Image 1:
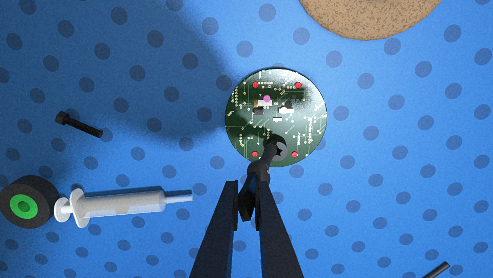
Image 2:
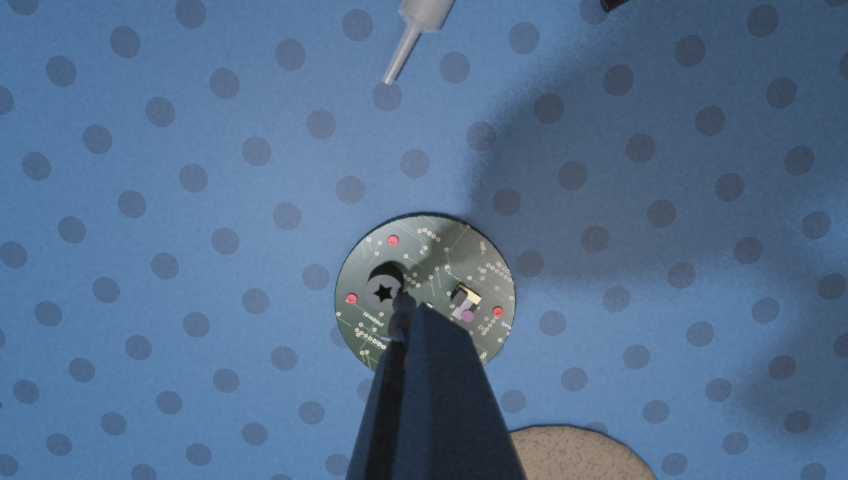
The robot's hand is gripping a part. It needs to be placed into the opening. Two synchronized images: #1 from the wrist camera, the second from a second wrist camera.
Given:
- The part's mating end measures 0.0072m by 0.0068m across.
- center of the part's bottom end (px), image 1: (273, 143)
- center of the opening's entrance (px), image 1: (277, 151)
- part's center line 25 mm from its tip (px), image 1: (267, 155)
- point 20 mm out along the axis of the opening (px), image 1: (278, 162)
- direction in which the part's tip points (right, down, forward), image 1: [0.23, -0.31, 0.92]
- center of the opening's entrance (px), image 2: (383, 293)
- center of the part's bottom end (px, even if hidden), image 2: (401, 298)
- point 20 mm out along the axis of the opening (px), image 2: (379, 311)
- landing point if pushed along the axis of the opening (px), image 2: (401, 297)
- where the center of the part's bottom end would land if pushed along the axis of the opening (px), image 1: (273, 142)
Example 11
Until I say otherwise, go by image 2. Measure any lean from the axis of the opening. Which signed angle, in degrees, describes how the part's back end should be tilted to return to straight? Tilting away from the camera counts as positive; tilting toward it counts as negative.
+10°
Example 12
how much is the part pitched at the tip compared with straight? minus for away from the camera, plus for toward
-10°
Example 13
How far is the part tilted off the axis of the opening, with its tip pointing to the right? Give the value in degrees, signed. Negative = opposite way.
-5
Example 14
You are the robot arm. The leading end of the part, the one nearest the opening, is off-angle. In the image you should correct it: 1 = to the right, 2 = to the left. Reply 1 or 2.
1
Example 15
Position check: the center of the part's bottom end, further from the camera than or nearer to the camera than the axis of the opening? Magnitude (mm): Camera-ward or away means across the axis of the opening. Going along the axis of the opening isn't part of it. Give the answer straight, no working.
further, 0.4 mm
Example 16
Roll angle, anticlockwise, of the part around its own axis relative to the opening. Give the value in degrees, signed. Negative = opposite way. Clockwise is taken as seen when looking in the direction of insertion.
20
